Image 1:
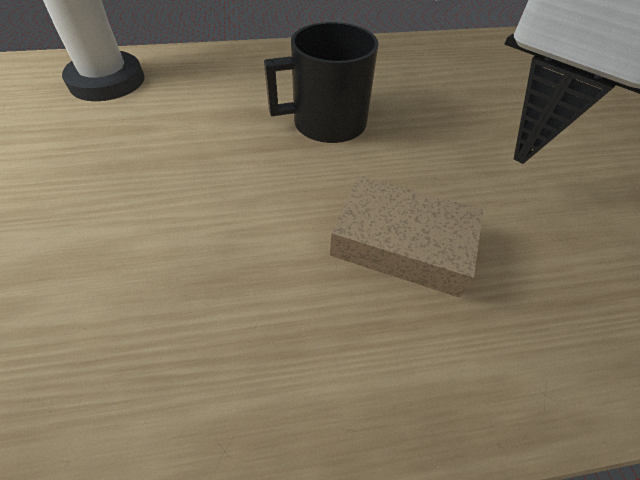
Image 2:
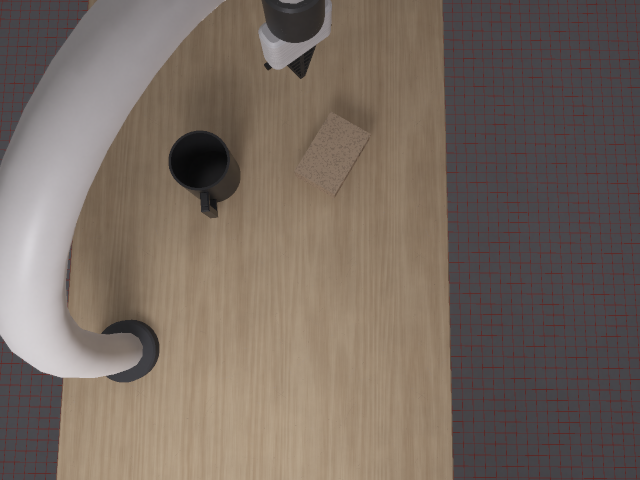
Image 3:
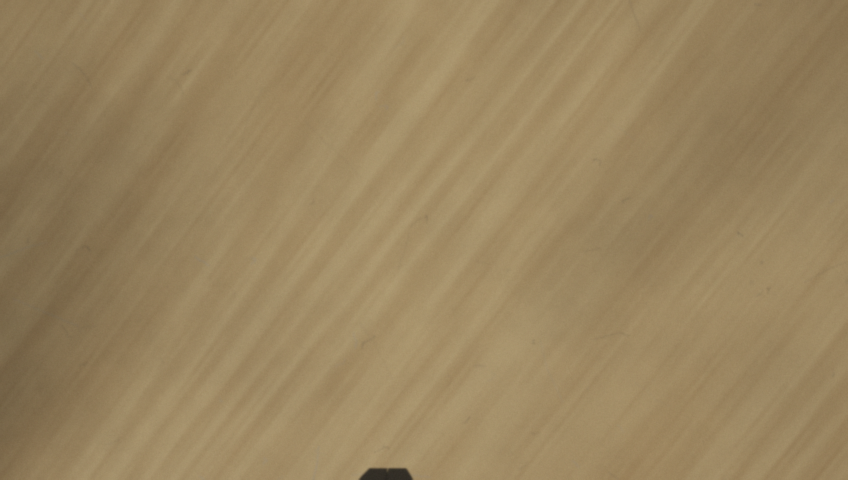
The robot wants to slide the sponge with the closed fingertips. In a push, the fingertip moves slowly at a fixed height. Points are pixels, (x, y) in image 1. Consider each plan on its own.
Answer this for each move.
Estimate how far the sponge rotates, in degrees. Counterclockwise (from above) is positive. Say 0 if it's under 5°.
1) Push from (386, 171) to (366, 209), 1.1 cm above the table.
20
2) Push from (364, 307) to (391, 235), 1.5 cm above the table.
-22
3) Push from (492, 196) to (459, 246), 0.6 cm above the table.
-18
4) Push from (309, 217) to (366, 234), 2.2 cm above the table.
9
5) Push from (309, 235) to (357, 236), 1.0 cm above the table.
0
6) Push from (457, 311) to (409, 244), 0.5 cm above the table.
13
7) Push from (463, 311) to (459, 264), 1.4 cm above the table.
19
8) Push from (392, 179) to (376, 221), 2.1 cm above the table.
30
